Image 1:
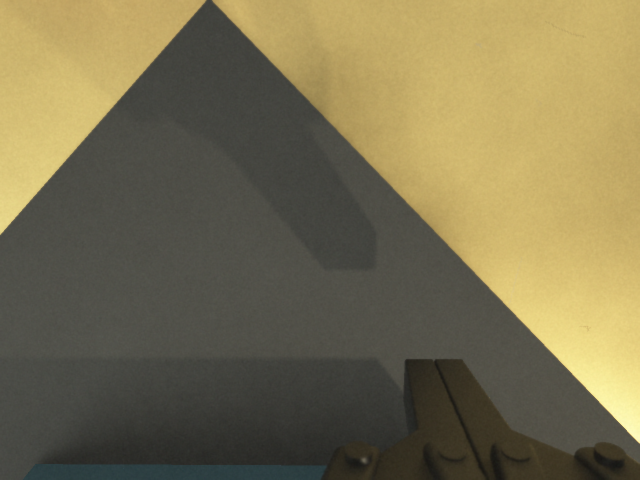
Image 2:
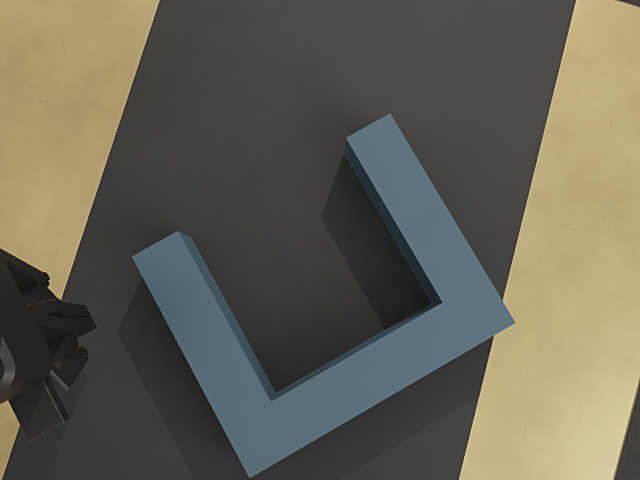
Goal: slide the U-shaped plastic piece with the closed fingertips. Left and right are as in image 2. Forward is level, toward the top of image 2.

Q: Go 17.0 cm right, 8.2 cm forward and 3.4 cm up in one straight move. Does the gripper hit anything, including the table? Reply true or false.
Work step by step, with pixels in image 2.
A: Path of the gripper's tip: (82, 321) to (409, 153)
Height above the table: 2.3 cm to 5.7 cm
After 3.7 cm, a finger hits the U-shaped plastic piece at (112, 250).
Answer: true
